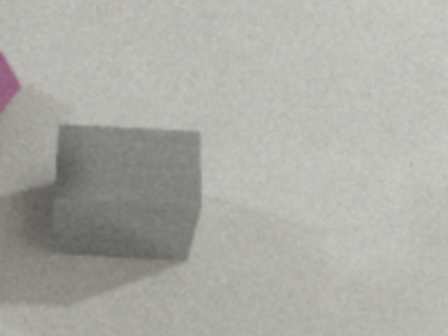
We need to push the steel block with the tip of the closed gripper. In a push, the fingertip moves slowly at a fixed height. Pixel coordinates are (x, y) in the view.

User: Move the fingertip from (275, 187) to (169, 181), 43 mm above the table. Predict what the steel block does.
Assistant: It slides along with almost no turn.
